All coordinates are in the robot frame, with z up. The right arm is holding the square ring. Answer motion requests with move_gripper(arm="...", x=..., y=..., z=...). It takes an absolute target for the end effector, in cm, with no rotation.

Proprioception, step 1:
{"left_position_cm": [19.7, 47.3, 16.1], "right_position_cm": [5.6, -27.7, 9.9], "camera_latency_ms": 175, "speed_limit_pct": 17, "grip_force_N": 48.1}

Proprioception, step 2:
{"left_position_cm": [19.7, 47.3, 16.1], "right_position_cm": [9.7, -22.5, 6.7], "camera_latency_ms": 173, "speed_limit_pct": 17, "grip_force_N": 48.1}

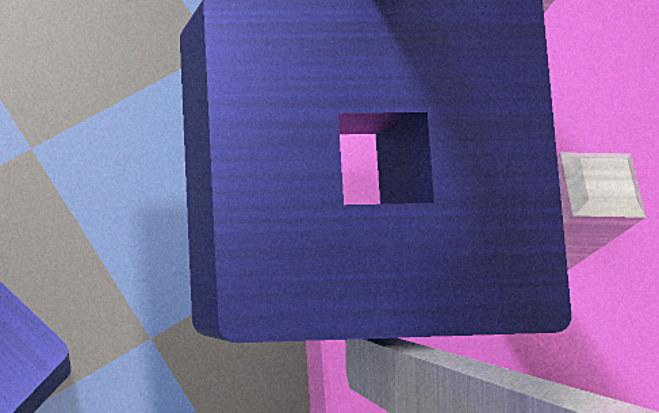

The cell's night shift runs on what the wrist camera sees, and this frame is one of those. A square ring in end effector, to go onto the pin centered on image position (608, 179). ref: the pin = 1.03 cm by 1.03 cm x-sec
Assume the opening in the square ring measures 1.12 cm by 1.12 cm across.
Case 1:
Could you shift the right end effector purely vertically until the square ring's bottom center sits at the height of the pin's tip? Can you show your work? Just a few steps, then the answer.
Now at [9.7, -22.5, 6.7]
Move by [0.0, 0.0, -0.8]
x: 9.7 + 0.0 = 9.7
y: -22.5 + 0.0 = -22.5
z: 6.7 - 0.8 = 5.9
Answer: move_gripper(arm="right", x=9.7, y=-22.5, z=5.9)
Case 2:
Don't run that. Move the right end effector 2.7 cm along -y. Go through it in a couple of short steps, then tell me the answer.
Now at [9.7, -22.5, 6.7]
Move by [0.0, -2.7, 0.0]
x: 9.7 + 0.0 = 9.7
y: -22.5 - 2.7 = -25.2
z: 6.7 + 0.0 = 6.7
Answer: move_gripper(arm="right", x=9.7, y=-25.2, z=6.7)
